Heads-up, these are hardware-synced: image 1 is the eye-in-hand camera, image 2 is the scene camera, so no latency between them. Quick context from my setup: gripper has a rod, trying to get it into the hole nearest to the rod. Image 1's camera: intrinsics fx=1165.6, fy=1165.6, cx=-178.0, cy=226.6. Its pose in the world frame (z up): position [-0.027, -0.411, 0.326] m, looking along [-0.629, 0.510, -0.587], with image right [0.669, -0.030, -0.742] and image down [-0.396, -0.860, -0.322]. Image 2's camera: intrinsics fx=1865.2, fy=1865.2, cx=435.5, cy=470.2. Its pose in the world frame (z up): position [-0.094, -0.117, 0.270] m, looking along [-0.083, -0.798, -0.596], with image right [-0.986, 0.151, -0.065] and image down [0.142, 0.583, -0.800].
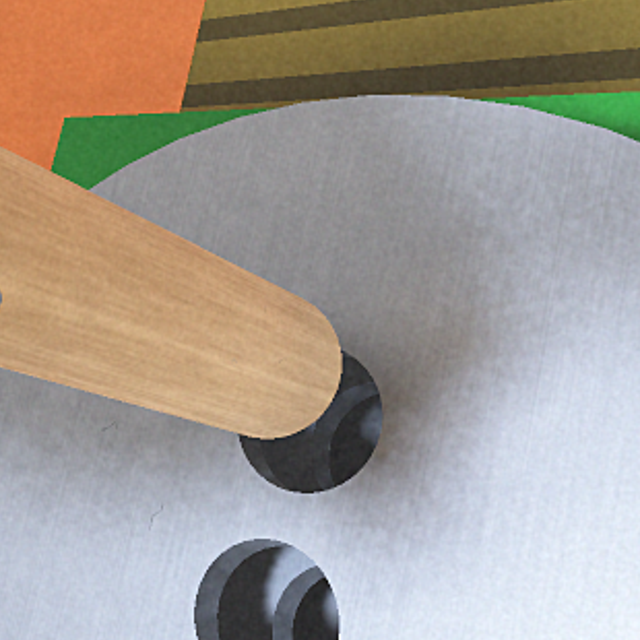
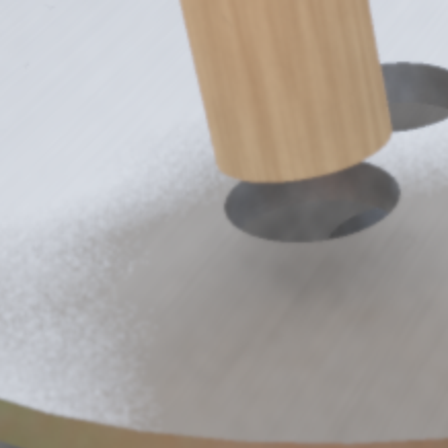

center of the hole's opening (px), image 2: (312, 198)
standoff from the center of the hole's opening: 10.9 mm
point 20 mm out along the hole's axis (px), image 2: (296, 61)
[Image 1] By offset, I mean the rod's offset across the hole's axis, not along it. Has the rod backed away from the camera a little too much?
Yes
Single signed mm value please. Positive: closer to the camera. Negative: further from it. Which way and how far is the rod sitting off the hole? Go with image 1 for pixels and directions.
-3.7
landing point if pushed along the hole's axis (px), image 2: (312, 220)
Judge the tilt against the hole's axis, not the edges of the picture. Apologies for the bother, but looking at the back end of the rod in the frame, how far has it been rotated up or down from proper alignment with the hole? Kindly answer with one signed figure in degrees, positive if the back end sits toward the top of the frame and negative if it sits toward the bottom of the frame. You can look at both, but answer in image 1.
-2.4°
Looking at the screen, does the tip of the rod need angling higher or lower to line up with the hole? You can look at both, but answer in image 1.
Lower
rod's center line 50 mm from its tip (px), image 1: (100, 299)
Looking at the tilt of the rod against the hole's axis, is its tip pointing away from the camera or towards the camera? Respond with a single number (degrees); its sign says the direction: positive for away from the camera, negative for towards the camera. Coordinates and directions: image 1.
7.8
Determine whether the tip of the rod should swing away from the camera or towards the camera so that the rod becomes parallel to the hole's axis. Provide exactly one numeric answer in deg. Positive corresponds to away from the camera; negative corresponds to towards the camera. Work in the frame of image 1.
-7.8
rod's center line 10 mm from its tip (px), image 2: (289, 72)
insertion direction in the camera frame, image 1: [0.74, 0.32, 0.59]
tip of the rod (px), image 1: (265, 363)
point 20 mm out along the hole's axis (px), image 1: (240, 387)
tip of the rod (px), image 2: (304, 146)
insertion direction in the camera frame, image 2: [0.06, 0.80, 0.60]
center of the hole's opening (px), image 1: (306, 417)
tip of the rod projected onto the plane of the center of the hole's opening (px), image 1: (300, 380)
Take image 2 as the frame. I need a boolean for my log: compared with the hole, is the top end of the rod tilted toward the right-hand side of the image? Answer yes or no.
no
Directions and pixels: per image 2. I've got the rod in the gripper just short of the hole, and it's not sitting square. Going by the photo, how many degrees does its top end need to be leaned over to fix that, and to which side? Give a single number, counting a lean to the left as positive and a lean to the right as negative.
-4.4°
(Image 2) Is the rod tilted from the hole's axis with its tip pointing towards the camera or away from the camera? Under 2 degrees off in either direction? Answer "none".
towards
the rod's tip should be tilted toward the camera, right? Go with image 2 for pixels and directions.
no
